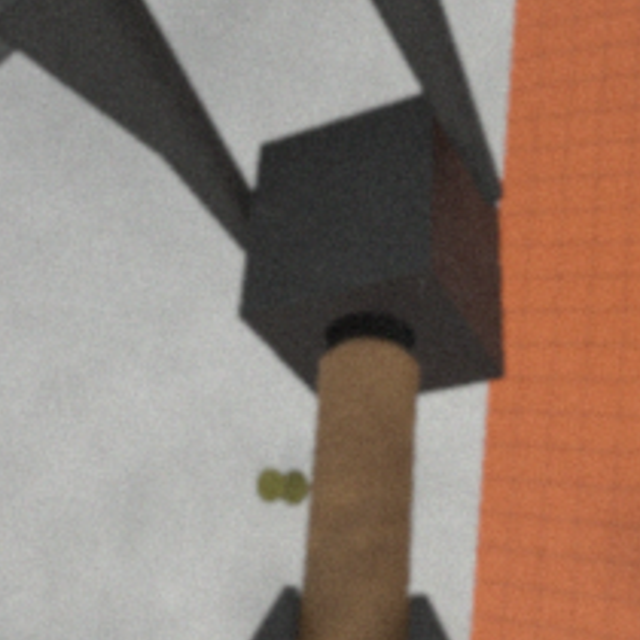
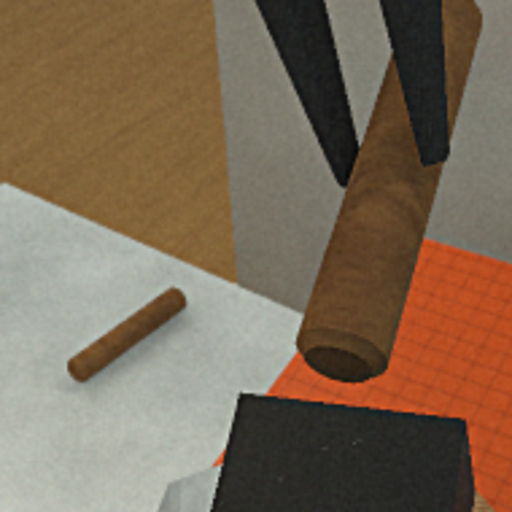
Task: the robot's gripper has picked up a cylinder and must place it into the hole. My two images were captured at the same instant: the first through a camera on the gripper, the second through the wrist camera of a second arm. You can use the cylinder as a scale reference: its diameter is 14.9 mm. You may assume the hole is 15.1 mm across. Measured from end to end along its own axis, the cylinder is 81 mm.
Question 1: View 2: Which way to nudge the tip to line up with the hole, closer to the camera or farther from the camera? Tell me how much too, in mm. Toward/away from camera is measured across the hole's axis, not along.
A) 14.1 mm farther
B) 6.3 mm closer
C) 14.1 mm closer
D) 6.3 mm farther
D
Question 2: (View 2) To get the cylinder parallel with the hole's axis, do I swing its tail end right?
no
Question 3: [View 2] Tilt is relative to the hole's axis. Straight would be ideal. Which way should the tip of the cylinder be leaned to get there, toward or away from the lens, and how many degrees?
Away from the lens, 5°
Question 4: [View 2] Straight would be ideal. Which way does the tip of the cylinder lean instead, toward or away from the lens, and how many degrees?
Toward the lens, 5°
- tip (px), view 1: [370, 355]
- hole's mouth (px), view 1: [369, 338]
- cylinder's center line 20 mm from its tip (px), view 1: [362, 481]
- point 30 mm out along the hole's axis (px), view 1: [361, 508]
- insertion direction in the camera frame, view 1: [0.07, -0.83, 0.55]
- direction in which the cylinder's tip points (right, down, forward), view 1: [0.08, -0.89, 0.45]
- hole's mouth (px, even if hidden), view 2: [359, 437]
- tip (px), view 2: [338, 365]
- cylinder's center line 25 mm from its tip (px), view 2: [377, 237]
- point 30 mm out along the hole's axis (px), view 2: [390, 270]
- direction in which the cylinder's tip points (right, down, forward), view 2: [-0.29, 0.83, -0.48]
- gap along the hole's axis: 8.7 mm
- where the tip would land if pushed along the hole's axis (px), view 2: [327, 417]
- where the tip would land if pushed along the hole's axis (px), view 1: [372, 309]
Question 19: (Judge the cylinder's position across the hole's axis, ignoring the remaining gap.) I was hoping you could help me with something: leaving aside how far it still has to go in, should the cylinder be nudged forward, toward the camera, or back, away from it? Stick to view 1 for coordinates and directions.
back
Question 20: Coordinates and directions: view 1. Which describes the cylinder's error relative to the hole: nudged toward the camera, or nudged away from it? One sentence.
It's nudged toward the camera.
